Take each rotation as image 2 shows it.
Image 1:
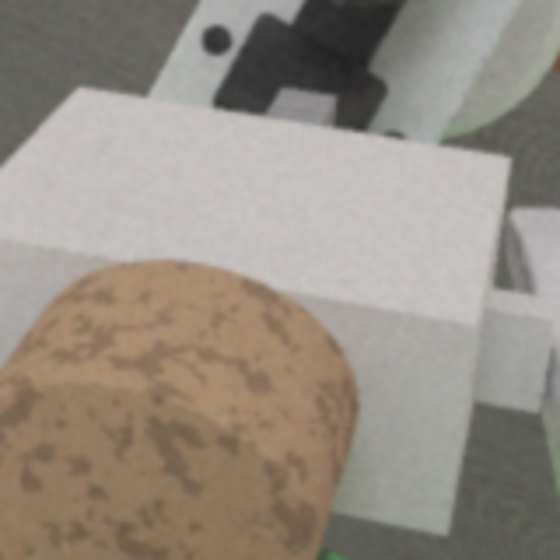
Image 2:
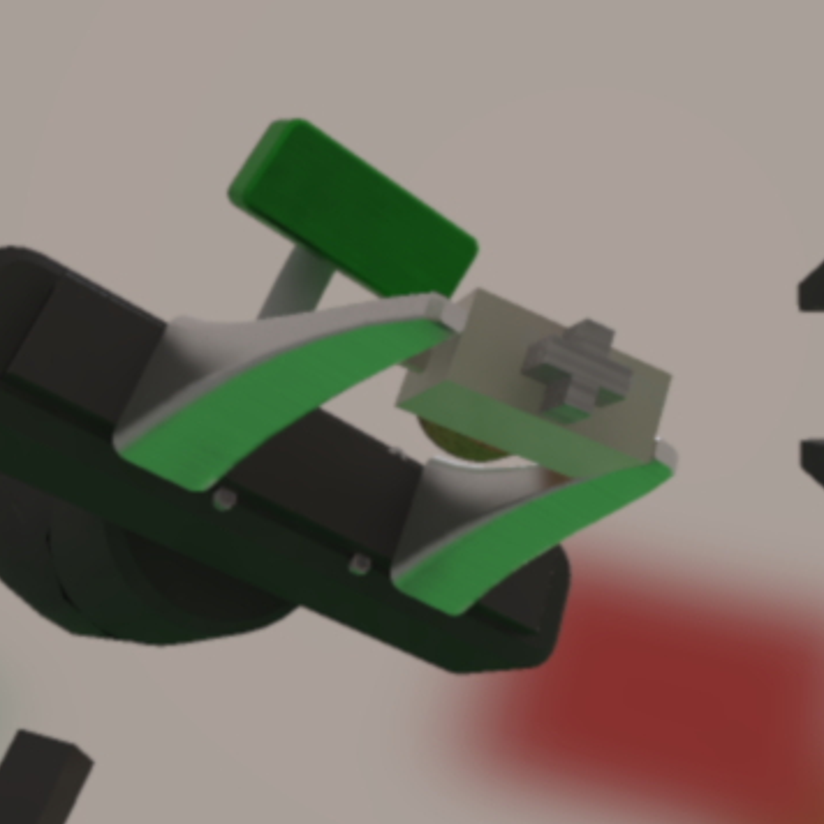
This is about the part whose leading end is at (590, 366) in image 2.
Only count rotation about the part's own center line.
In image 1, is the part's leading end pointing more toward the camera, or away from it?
Away
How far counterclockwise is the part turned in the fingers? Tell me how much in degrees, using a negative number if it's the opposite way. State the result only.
5
